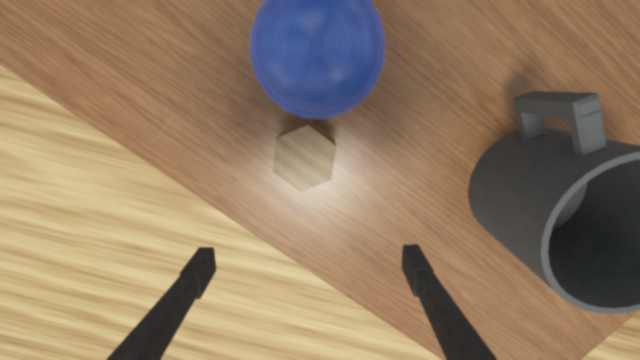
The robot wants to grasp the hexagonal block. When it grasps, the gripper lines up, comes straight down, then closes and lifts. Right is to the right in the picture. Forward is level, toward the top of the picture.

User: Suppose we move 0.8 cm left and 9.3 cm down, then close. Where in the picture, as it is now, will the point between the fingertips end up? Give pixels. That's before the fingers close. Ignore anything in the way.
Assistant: [302, 191]

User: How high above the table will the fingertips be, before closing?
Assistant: 1.1 cm

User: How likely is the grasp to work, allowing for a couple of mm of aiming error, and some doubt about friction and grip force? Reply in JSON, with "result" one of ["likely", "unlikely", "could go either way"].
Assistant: {"result": "unlikely"}

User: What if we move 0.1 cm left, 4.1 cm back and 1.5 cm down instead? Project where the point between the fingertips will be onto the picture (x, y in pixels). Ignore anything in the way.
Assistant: [309, 314]

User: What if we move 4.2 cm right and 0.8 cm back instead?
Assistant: [403, 275]

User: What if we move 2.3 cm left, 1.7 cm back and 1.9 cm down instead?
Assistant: [264, 269]

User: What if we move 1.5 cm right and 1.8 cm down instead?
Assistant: [341, 239]
